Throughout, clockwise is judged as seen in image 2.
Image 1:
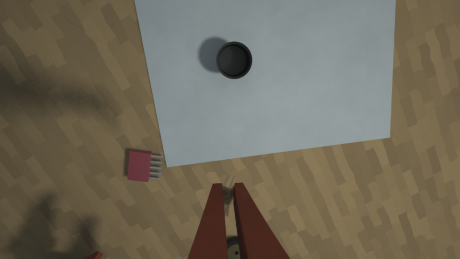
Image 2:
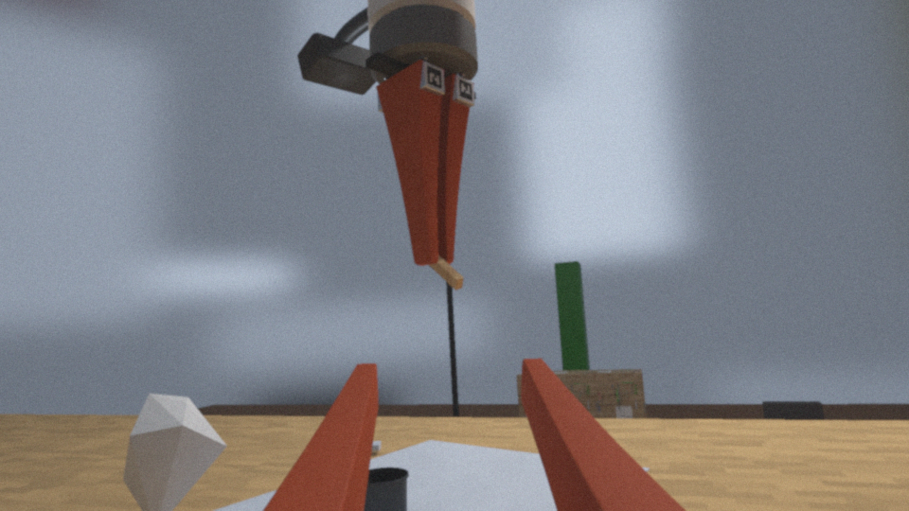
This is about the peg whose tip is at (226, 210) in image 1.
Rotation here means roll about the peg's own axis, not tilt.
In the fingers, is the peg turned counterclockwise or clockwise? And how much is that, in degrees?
counterclockwise, 22°
